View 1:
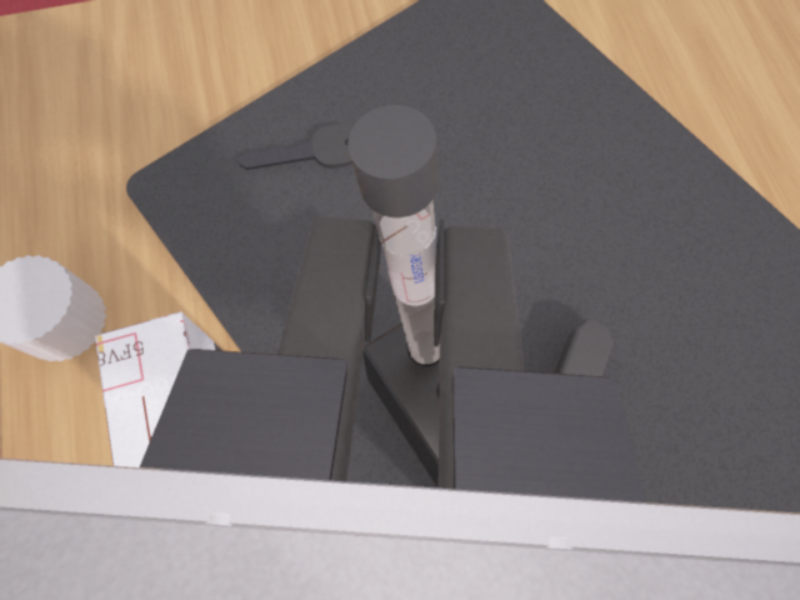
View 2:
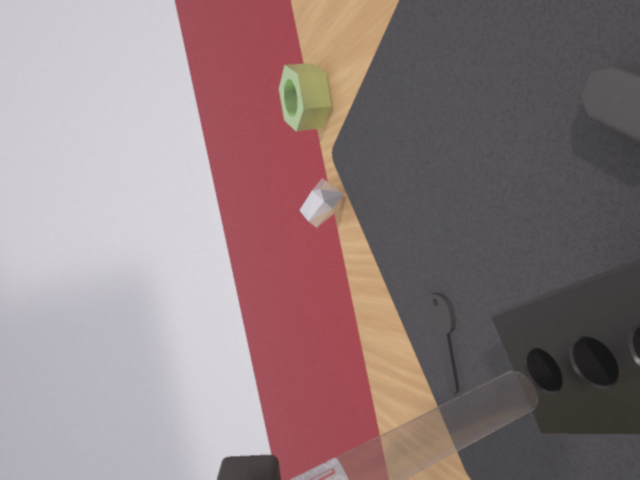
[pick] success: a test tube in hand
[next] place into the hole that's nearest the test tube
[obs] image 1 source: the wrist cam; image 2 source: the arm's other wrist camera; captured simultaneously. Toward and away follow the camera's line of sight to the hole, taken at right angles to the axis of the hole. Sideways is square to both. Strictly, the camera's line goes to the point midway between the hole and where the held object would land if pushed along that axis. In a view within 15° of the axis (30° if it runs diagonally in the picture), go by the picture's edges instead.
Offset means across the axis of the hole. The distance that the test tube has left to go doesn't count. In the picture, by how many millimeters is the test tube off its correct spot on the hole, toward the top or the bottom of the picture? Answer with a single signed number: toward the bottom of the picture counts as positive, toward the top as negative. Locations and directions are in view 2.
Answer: +2.2 mm
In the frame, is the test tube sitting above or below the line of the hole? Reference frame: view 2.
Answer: Below
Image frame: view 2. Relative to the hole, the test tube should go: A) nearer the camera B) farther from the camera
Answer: B
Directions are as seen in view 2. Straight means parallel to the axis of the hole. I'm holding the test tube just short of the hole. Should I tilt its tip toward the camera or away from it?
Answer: Away from the camera.
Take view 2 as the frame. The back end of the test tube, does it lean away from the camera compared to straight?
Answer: Yes
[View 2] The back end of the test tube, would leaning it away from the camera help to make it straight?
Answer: No
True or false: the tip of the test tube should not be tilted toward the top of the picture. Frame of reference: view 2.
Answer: True
